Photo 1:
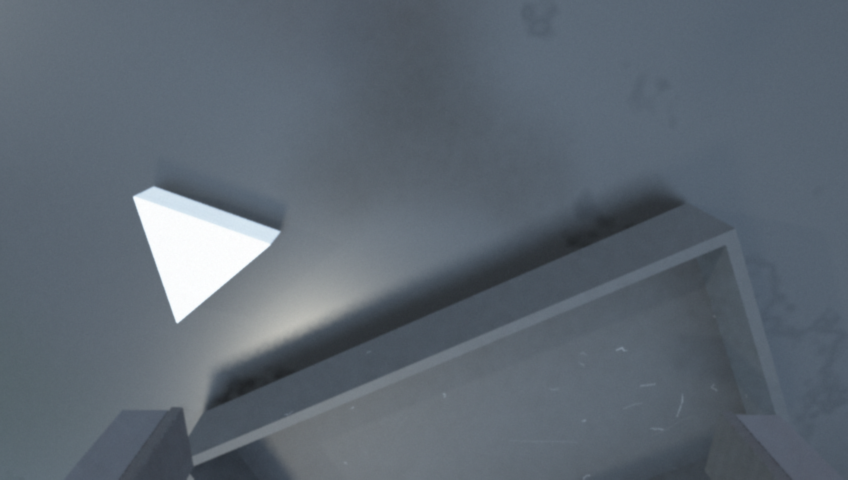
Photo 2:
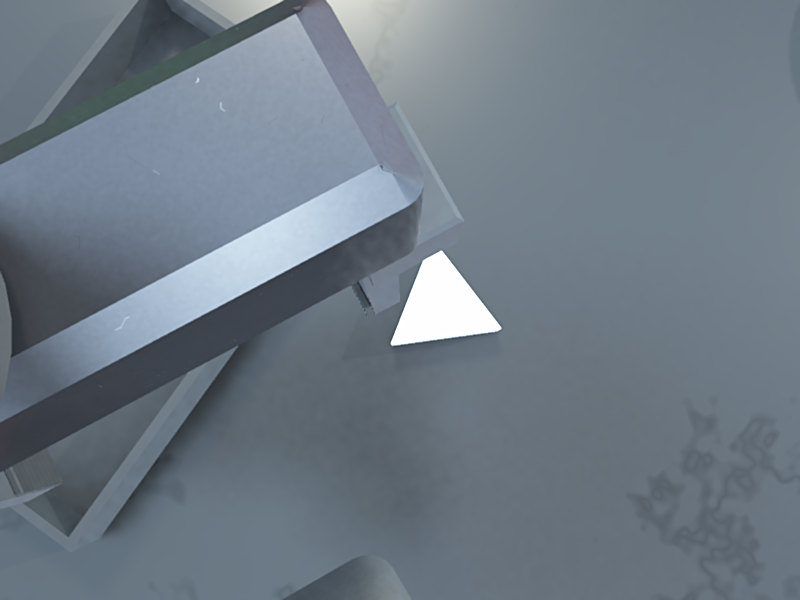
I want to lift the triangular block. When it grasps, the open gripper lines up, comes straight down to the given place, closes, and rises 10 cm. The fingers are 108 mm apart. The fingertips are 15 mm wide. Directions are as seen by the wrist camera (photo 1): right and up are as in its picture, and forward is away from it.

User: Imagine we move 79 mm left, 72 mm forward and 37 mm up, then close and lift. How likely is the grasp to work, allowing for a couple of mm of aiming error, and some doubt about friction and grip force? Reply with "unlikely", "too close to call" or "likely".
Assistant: likely

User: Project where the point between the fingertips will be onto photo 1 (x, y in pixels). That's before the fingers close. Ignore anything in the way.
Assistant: (215, 252)

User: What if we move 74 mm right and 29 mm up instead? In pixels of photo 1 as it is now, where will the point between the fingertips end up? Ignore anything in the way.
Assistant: (808, 298)

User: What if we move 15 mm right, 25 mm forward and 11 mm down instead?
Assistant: (504, 442)
